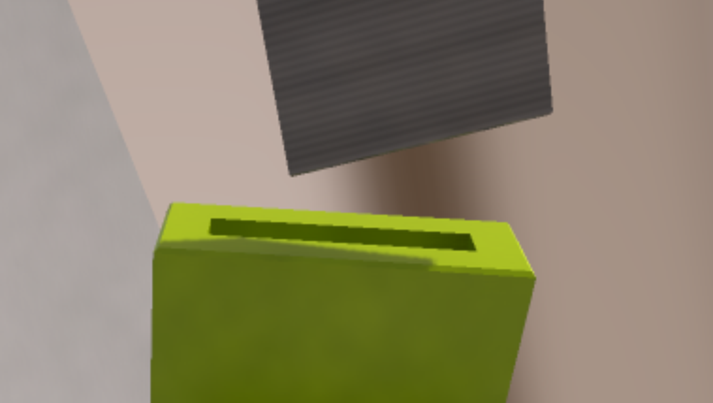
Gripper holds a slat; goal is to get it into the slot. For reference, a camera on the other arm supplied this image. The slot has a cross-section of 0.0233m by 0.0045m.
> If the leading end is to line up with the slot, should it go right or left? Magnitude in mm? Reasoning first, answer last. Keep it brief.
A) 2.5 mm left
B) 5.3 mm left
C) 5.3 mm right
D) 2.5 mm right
Leading end at (416, 145), slot at (340, 234)
Gap along the axis ≈ 8.1 mm
Pushed straight in, it lands at (401, 240)
Its miss has a component of 61.3 px right
Scale that way ≈ 11.51 px/mm
Offset = 61.3 / 11.51 = 5.3 mm
Final answer: B
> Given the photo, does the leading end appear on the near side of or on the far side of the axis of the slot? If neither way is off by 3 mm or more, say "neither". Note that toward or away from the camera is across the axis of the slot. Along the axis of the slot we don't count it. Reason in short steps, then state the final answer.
Leading end at (416, 145), slot at (340, 234)
Gap along the axis ≈ 8.1 mm
Pushed straight in, it lands at (401, 240)
Its miss has a component of 0.5 px to the near side
Scale that way ≈ 3.82 px/mm
Offset = 0.5 / 3.82 = 0.1 mm
Final answer: neither
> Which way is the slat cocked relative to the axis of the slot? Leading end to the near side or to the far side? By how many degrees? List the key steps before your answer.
If it were straight, the slat would be seen about 76° from end-on
It's seen about 84° from end-on
Its rear end leans 84 - 76 = 8° to the far side, so its leading end points to the near side
Final answer: Near side, 8°
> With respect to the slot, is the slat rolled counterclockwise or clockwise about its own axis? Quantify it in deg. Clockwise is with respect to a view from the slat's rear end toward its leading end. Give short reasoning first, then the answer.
Across its leading end, its midline runs from (289, 176) to (549, 113)
Matched to the slot, that would run from (289, 175) to (550, 113)
So it's rolled about 1° counterclockwise
Final answer: Counterclockwise, 1°
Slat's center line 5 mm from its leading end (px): (407, 81)
